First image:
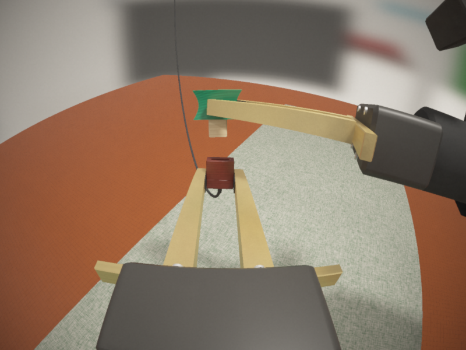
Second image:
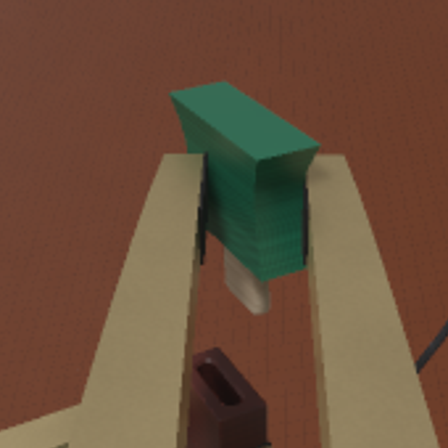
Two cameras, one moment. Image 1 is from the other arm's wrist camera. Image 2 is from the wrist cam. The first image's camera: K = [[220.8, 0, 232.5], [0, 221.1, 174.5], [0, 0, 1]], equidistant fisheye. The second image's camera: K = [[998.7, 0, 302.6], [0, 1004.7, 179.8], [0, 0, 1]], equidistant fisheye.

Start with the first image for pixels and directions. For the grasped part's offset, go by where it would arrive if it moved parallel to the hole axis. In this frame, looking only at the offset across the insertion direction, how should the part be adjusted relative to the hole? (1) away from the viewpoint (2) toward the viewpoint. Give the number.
2
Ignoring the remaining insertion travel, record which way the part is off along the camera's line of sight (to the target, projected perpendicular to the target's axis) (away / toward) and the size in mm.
Away, 8 mm
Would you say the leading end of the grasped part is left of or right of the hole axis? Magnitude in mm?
Left, 2 mm
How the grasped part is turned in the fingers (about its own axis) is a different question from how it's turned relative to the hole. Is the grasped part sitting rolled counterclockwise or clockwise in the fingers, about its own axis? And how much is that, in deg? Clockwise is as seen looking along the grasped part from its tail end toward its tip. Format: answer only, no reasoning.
Counterclockwise, 27.3°
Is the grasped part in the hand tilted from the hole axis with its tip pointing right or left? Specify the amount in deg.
Right, 2.5°
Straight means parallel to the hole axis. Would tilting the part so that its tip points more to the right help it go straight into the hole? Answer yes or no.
no
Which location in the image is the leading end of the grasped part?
x=218, y=136
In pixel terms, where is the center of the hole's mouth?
x=220, y=159
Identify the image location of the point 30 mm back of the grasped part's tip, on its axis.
x=217, y=99
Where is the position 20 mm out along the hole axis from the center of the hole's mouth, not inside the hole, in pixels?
x=221, y=134
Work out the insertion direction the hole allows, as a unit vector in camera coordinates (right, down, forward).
[-0.04, 0.92, 0.38]
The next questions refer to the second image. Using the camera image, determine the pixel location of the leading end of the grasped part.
x=247, y=297
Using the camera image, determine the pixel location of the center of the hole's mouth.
x=218, y=381
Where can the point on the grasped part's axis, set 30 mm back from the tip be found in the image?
x=240, y=156
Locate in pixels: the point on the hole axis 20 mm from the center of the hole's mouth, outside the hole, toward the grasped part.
x=214, y=298
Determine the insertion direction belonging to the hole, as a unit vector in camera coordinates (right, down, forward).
[-0.01, 0.89, 0.46]
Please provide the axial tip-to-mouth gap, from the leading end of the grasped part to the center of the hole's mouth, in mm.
16 mm
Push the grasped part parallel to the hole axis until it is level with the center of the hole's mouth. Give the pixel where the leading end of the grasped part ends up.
x=249, y=362
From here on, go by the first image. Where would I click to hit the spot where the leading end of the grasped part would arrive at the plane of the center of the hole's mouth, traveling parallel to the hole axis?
x=217, y=155
